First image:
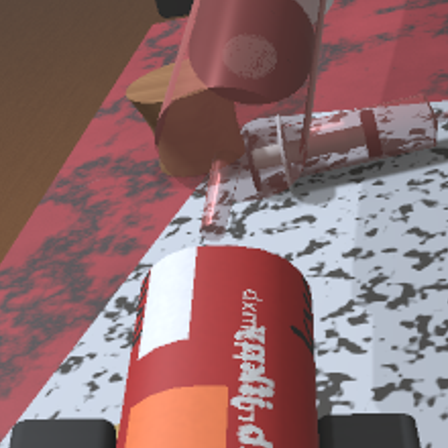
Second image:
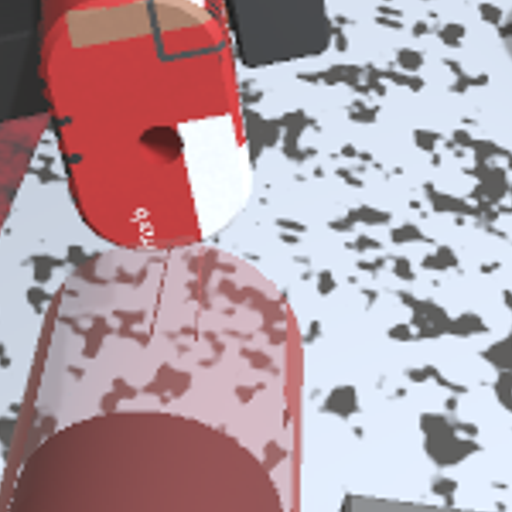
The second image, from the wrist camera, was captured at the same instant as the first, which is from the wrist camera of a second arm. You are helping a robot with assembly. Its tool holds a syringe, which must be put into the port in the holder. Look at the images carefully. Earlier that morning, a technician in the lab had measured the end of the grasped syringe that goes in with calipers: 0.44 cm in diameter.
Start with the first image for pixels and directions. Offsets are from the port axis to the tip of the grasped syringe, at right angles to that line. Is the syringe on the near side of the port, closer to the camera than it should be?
Yes
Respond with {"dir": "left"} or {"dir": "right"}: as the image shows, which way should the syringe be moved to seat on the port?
{"dir": "right"}
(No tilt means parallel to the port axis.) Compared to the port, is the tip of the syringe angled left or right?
Left.
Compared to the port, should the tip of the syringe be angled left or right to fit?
Right.
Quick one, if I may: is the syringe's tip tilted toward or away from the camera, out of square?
Away
